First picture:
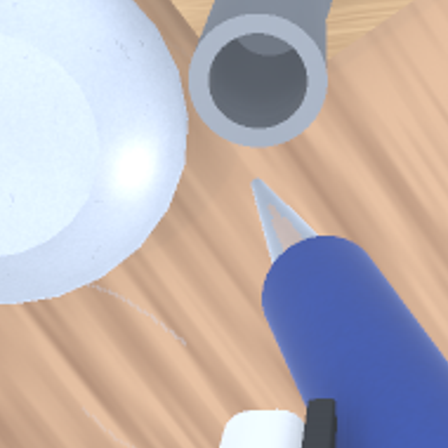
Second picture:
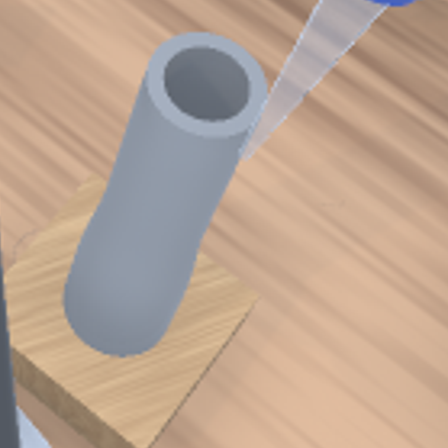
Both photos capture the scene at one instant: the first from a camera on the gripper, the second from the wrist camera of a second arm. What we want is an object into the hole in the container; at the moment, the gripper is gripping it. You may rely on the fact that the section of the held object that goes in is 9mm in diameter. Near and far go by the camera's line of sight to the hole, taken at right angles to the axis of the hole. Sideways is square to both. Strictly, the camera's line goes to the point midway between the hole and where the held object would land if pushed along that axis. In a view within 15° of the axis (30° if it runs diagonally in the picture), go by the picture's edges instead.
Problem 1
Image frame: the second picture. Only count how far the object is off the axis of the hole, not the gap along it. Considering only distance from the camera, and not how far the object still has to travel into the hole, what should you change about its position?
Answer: Move it farther from the camera
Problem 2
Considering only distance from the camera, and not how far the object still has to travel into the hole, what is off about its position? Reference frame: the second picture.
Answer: It is too close to the camera
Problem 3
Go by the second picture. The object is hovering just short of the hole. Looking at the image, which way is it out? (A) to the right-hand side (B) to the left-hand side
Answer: A
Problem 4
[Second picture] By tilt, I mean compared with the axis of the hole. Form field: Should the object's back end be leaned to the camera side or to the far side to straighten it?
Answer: The back end should be leaned 10° to the camera side.
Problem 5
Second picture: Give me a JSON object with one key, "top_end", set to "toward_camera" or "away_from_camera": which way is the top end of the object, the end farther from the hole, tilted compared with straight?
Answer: {"top_end": "away_from_camera"}
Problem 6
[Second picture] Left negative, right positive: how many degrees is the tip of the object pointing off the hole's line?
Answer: -6°
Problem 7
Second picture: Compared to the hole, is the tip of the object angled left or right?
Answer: Left.
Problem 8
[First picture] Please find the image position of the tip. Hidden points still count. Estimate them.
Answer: [257, 184]
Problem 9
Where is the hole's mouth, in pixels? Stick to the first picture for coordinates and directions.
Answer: [258, 81]
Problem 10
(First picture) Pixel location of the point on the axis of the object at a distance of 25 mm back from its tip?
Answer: [286, 234]
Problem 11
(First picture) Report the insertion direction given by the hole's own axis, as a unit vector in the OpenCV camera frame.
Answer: [-0.08, -0.23, 0.97]
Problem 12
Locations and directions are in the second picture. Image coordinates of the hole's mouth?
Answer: [206, 83]
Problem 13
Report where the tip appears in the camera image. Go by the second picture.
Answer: [243, 155]
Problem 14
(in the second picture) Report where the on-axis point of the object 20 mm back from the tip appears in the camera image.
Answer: [293, 83]
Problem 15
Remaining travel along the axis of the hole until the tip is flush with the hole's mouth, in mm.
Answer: 3 mm
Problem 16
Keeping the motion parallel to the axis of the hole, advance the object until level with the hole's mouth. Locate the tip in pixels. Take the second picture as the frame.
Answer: [239, 162]
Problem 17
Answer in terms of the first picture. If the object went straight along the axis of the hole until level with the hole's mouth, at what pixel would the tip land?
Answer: [257, 178]
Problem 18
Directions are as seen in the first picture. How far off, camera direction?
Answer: 15 mm too far from the camera.
